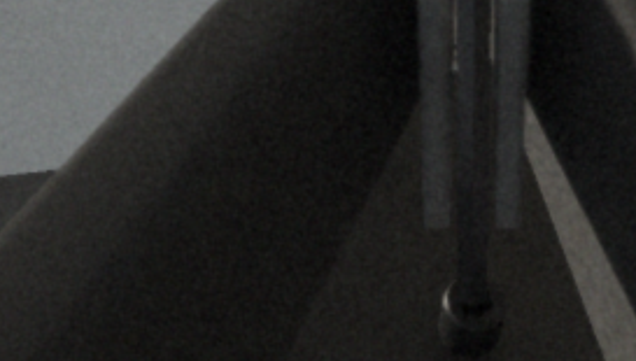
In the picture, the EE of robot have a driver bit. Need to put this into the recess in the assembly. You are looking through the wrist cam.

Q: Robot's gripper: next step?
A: Swing the driver bit's tail end 7.9° right, pivoting on its tip. Twist it 15.6° counterclockwise, as seen from its tail end. Shift the driver bit 1 mm right. Then guide it straight in.
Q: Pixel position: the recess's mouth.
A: (475, 300)
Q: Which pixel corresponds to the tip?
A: (472, 294)
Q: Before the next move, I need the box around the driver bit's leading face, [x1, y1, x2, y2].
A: [457, 281, 486, 307]
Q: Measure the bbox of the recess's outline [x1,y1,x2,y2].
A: [458, 285, 493, 316]
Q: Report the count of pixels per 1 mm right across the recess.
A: 7.9
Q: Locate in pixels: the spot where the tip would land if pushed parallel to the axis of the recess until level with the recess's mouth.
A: (470, 301)
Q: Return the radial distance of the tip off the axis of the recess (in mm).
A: 1 mm
